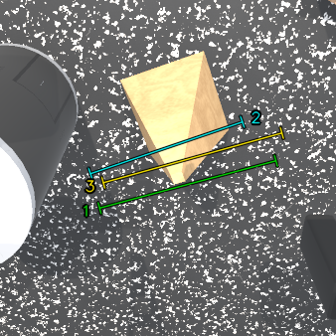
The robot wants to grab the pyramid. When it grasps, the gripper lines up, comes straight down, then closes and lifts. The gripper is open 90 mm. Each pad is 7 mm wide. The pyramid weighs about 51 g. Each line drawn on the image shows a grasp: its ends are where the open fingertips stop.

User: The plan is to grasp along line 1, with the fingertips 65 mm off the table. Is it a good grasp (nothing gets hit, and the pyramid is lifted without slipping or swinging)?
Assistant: No.
